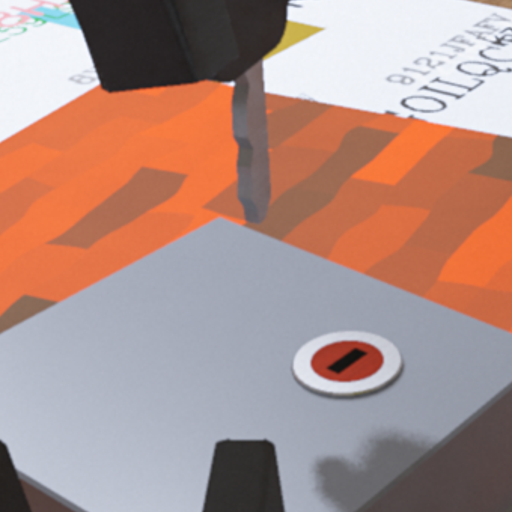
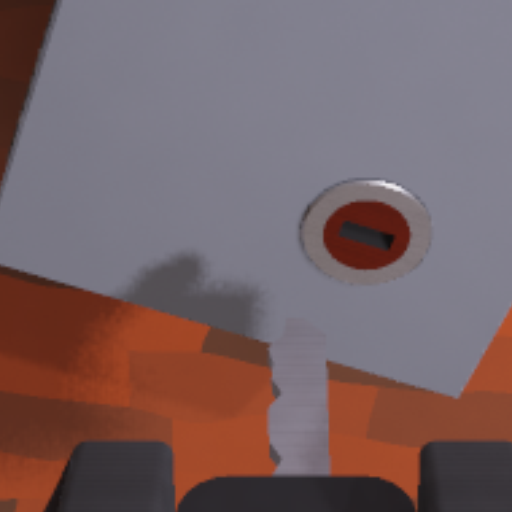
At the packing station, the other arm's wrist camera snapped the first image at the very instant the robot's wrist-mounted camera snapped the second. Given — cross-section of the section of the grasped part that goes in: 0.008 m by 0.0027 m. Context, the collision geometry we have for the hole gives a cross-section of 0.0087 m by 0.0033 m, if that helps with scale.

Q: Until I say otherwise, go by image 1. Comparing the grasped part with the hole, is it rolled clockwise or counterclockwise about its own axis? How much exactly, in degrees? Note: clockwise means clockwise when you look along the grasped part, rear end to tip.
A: Counterclockwise, 20 deg

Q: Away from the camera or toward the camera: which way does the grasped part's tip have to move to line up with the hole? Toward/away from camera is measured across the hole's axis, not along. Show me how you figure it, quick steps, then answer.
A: Image 1: tip at [255, 219], hole at [347, 360]
Image 2: tip at [295, 325], hole at [366, 235]
Let g be the gap along the axis, d the offset away from image 1's camera, and s the offset to the right in image 1
s ≈ -14.1 mm
In image 1 it looks 24.9 mm out along the axis: 0.82 g + 0.57 d + 0.02 s = 24.9
In image 2 it looks -9.9 mm across the axis (right is positive): 0.92 d + 0.39 s = -9.9
Solving: g = 34.0 mm, d = -4.8 mm
So: Away

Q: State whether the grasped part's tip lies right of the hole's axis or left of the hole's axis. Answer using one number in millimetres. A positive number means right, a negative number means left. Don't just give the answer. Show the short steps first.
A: Tip at [255, 219], hole at [347, 360]
Gap along the axis ≈ 34.0 mm
Pushed straight in, it lands at [273, 382]
Its miss has a component of 75.3 px left
Scale that way ≈ 5.36 px/mm
Offset = 75.3 / 5.36 = 14.0 mm
So: -14.0

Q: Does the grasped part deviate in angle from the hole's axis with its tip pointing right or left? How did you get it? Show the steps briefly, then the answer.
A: Tip at [255, 219]
30 mm back along its center line: [243, 47]
If it were straight, that would be at [236, 49]
The difference has a component of 7.3 px right
At about 6.49 px/mm, that's 7.3 / 6.49 = 1.1 mm
Its rear end leans asin(1.1 / 30) = 2° that way, so its tip points left
So: Left

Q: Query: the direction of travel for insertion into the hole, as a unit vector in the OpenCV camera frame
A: [0.00, 0.81, 0.58]

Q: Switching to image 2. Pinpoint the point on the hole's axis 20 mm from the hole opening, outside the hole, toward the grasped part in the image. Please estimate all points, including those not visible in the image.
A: [368, 318]

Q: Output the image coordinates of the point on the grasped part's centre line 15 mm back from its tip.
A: [295, 407]

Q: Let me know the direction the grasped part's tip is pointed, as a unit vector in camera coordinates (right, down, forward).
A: [0.00, -0.54, 0.84]

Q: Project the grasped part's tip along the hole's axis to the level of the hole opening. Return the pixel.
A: [302, 180]
